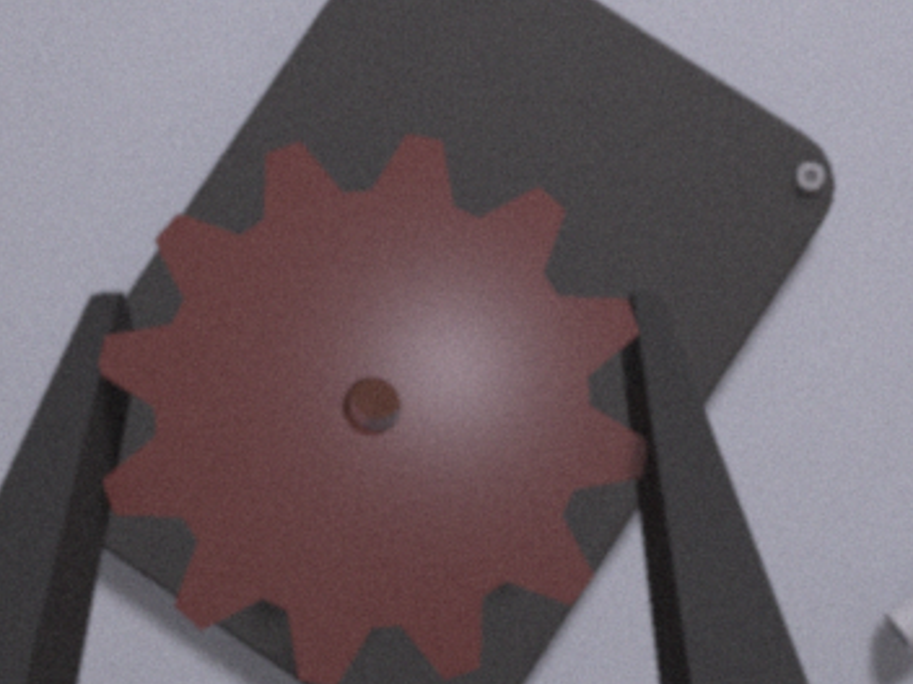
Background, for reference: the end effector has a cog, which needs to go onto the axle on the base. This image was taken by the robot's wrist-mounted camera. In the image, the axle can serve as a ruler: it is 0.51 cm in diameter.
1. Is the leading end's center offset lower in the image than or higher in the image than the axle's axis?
lower
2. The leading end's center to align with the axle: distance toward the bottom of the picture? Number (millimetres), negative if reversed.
-1
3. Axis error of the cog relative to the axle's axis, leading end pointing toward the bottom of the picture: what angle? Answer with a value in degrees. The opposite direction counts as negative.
0
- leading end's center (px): [377, 403]
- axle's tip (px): [377, 393]
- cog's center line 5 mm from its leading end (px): [374, 405]
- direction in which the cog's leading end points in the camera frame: [0.01, 0.07, 1.00]
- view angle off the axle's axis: 4 deg
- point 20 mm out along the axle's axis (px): [364, 398]
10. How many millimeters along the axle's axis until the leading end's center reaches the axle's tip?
Unclear when looking along the axis: probably 0 to 8 mm. A look from the side would help.
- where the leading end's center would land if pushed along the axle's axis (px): [378, 403]
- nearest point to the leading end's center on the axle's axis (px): [376, 393]
